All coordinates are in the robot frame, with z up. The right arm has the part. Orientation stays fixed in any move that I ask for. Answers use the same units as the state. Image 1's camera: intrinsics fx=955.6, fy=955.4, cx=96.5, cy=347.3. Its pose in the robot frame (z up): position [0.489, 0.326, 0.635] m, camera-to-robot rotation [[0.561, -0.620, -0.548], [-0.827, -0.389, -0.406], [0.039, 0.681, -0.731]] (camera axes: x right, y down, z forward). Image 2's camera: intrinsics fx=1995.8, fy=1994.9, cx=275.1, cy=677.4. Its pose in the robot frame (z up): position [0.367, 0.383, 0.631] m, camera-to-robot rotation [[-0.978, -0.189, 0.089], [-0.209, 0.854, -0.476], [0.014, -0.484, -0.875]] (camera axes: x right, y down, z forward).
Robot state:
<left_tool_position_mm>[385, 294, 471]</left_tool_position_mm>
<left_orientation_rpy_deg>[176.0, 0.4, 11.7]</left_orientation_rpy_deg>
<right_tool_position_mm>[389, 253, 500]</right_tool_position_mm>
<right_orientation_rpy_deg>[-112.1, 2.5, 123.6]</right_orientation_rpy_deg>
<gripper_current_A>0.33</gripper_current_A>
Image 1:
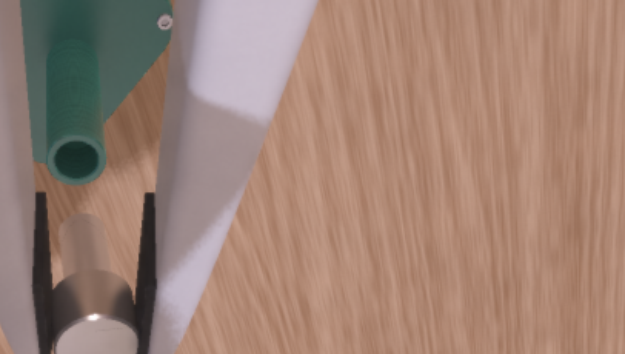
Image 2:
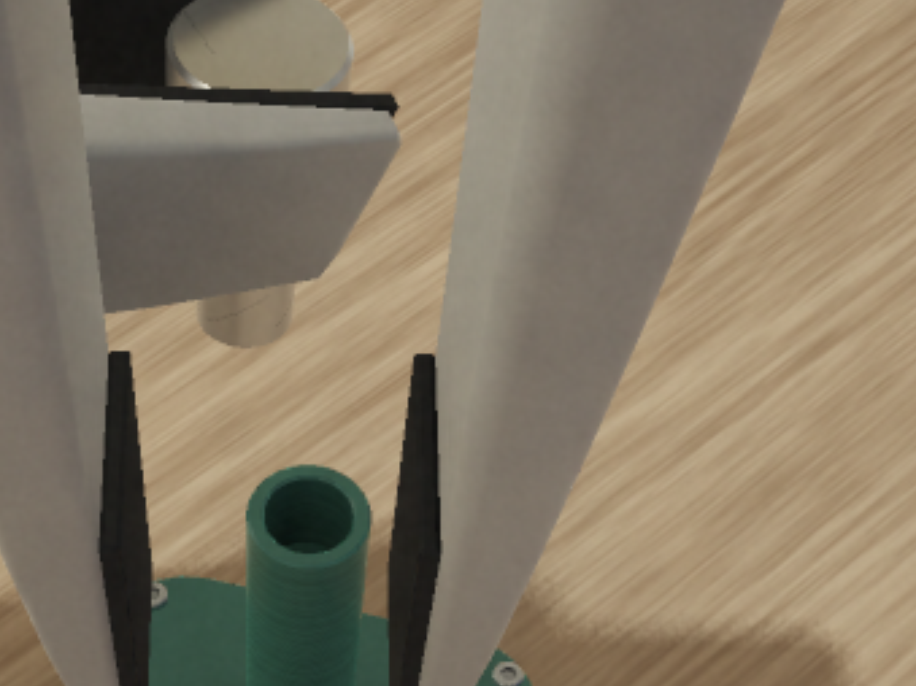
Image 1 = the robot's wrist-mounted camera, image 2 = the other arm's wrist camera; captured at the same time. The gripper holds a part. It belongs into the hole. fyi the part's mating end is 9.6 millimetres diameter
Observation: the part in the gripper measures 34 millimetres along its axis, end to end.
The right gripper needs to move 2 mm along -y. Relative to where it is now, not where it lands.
[0, -2, 0]
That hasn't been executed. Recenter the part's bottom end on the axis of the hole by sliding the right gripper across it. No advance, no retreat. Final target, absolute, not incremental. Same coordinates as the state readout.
[382, 249, 500]
